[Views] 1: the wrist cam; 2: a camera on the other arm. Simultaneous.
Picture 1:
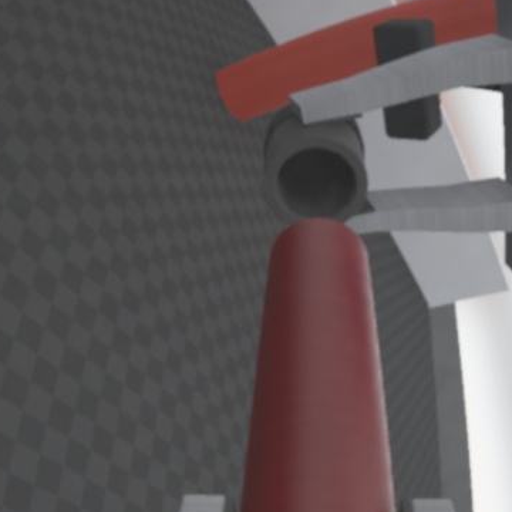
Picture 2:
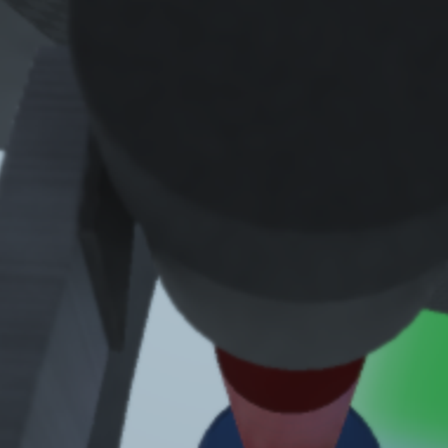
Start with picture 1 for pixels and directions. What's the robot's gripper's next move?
It's lined up and straight, so slide it straight in.
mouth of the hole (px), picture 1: (315,185)
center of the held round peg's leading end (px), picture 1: (318,261)
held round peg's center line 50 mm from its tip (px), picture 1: (318,379)
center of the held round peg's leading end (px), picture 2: (291,337)
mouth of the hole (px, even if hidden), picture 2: (299,223)
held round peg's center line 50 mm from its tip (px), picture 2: (290,389)
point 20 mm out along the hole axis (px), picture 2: (295,274)
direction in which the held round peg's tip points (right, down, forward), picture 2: [0.00, -0.46, -0.89]
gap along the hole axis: 55.8 mm
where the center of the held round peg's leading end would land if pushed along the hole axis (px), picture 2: (300,223)
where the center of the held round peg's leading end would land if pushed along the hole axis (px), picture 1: (315,185)
